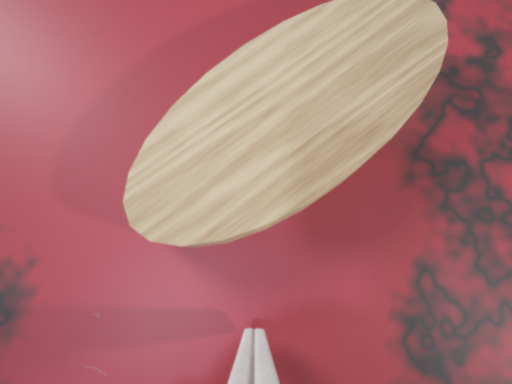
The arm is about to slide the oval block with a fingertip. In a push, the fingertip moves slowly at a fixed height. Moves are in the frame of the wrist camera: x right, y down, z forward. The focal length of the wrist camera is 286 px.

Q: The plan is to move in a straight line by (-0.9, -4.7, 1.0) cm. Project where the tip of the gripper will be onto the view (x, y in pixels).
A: (231, 200)

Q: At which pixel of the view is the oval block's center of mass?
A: (293, 116)

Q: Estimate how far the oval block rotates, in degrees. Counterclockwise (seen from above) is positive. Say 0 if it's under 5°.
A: -9
